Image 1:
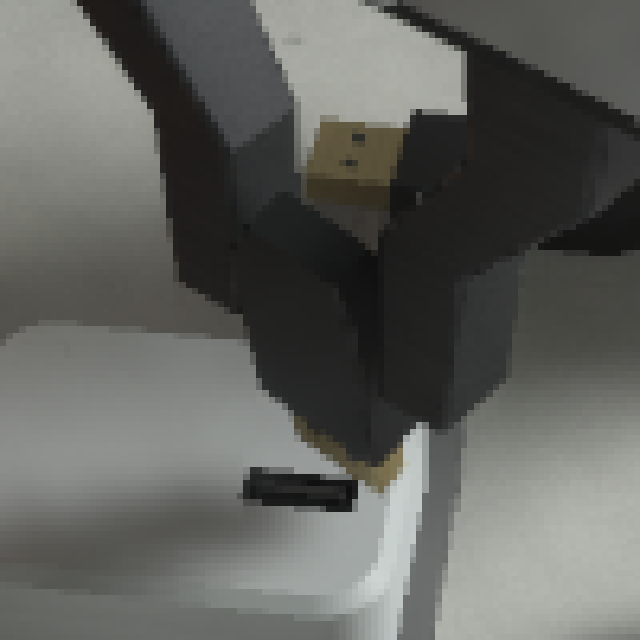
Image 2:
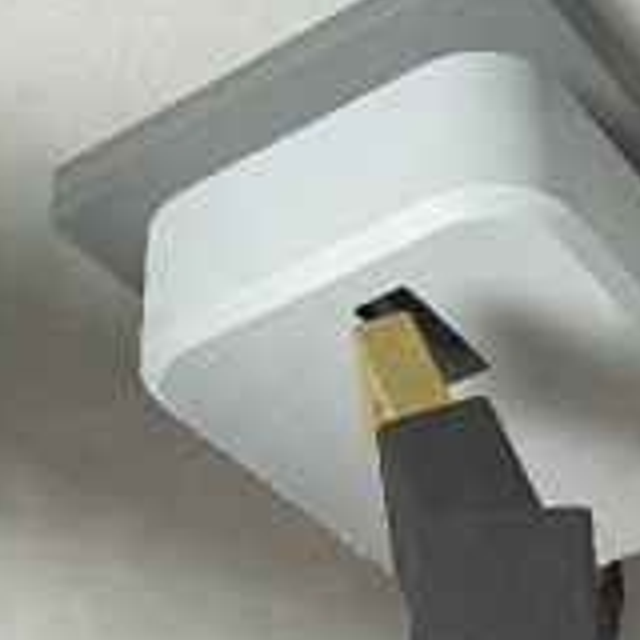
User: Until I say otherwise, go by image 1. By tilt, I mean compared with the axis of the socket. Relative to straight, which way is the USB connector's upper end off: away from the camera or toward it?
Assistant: Its upper end is off toward the camera.
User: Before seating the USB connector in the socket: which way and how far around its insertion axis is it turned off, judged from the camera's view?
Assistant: clockwise 31°
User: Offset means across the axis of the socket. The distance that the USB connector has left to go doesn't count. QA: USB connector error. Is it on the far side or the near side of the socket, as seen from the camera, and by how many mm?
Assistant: Near side, 1 mm
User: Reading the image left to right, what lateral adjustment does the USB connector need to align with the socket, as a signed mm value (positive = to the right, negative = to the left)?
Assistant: -6 mm
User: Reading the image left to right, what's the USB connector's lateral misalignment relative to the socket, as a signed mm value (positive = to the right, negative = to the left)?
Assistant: +6 mm
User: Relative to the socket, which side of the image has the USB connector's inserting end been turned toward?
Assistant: Right
